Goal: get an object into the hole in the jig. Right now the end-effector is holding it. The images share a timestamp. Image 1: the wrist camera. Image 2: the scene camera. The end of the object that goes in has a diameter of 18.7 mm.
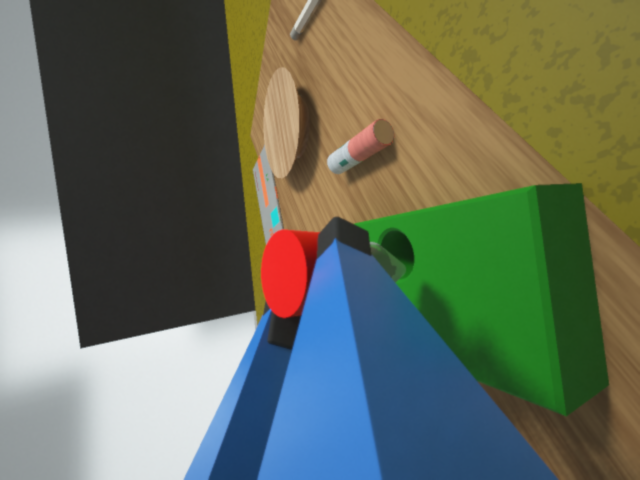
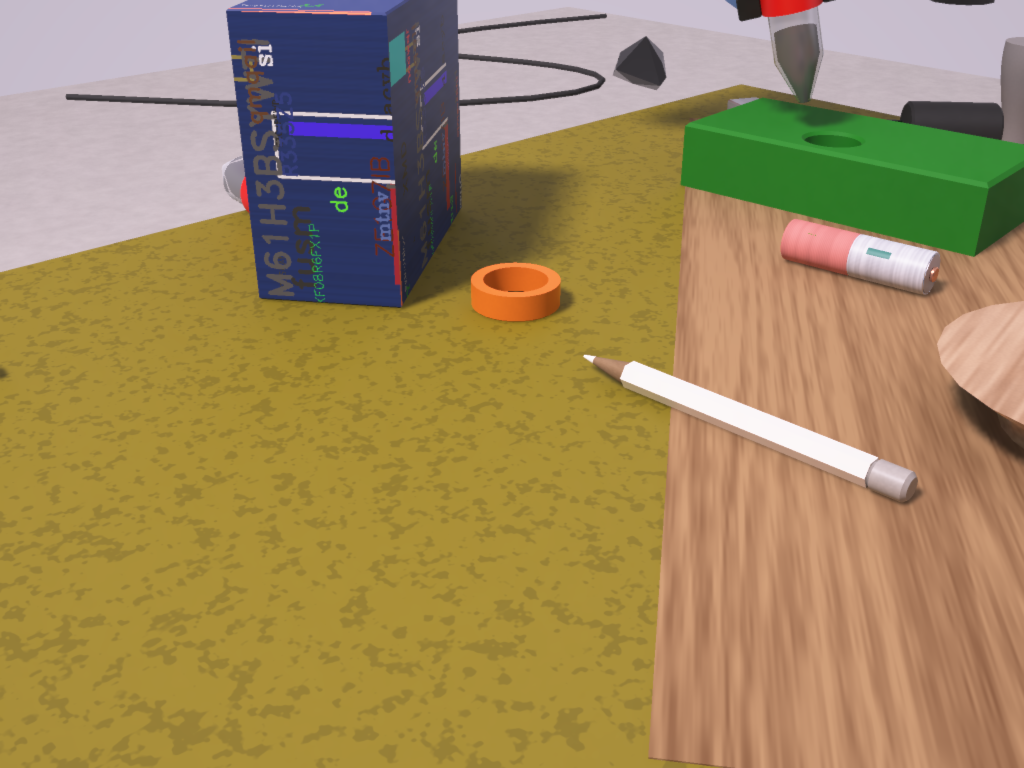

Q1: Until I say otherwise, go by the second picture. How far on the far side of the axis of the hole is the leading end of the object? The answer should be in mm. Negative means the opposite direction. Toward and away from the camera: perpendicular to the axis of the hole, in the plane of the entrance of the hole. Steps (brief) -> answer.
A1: The second picture: leading end at [804, 101], hole at [833, 139]
The first picture: leading end at [400, 269], hole at [393, 255]
Let g be the gap along the axis, d the offset away from the second picture's camera, and s the offset to the right in the second picture
s ≈ -12.6 mm
In the second picture it looks 13.5 mm out along the axis: 0.97 g + 0.25 d = 13.5
In the first picture it looks 5.4 mm across the axis (down is positive): 0.94 d + 0.35 s = 5.4
Solving: g = 11.2 mm, d = 10.4 mm
So: 10.4

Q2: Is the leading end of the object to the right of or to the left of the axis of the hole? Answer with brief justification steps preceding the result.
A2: Leading end at [804, 101], hole at [833, 139]
Gap along the axis ≈ 11.3 mm
Pushed straight in, it lands at [801, 129]
Its miss has a component of 33.2 px left
Scale that way ≈ 2.64 px/mm
Offset = 33.2 / 2.64 = 12.6 mm
So: Left
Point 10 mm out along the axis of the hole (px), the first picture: [375, 258]
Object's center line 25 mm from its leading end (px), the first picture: [351, 270]
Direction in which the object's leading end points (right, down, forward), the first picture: [0.78, 0.04, 0.62]
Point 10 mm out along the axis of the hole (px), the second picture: [836, 113]
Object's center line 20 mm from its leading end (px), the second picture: [797, 50]
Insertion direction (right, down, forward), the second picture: [0.00, 0.88, 0.47]
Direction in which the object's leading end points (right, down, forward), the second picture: [0.24, 0.87, 0.42]
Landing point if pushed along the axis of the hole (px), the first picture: [423, 264]
